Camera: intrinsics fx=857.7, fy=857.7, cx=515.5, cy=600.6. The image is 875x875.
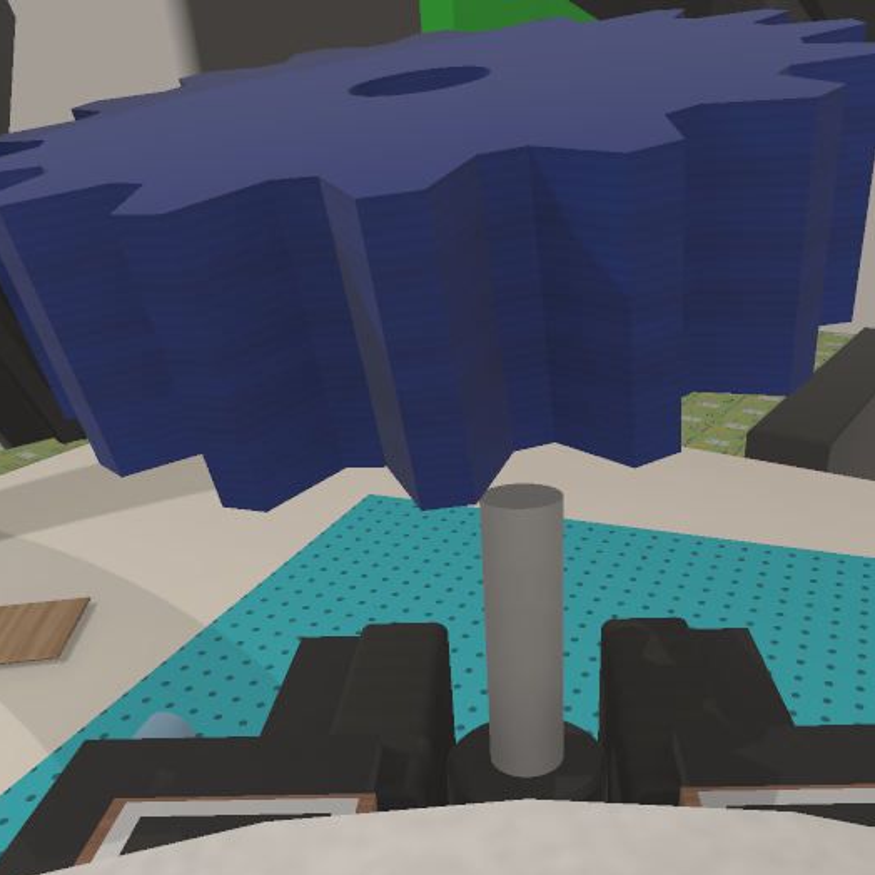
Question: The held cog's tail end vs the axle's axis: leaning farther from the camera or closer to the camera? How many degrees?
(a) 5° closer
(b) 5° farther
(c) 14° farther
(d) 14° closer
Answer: d
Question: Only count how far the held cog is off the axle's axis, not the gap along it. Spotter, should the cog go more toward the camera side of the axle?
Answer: No
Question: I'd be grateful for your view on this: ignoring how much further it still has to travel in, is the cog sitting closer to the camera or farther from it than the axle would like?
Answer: closer
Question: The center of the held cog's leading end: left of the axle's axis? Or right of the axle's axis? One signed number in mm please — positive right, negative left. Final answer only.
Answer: -4.0
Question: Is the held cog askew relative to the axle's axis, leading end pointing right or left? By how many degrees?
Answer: Right, 5°
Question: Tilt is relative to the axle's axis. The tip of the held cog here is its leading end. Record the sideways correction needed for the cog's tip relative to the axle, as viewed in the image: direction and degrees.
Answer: Left, 5°
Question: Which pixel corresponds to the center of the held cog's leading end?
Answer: (454,304)
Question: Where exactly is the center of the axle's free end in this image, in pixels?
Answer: (521,495)
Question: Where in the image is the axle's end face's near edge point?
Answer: (522,509)
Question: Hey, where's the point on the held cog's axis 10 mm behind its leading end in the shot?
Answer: (424,112)
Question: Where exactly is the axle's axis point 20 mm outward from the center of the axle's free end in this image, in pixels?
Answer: (514,213)
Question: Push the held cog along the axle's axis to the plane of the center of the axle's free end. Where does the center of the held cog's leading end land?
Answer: (466,546)
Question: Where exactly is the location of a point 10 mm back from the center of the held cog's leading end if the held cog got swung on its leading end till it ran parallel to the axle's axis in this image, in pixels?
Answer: (444,109)
